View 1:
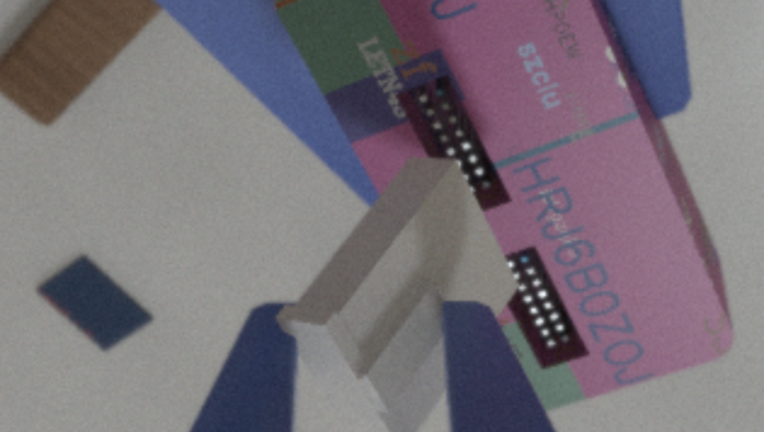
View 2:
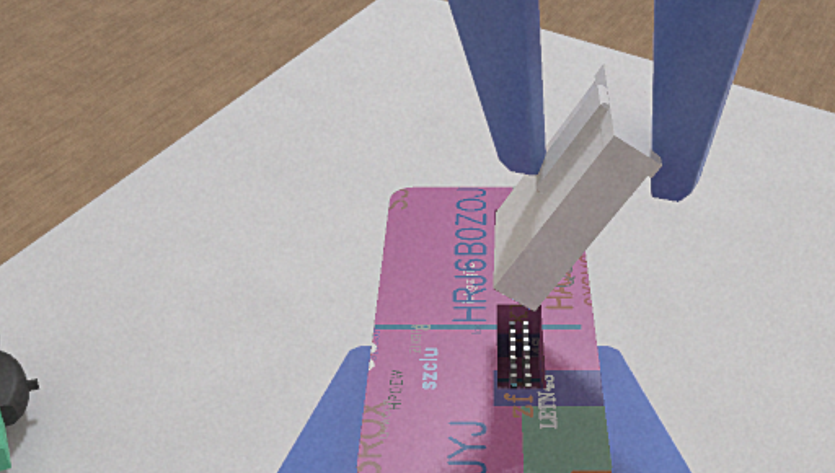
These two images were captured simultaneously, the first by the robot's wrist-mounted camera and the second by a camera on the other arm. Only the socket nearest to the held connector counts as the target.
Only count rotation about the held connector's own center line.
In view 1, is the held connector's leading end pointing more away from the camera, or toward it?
away
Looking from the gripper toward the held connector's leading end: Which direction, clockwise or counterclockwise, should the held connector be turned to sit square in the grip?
clockwise
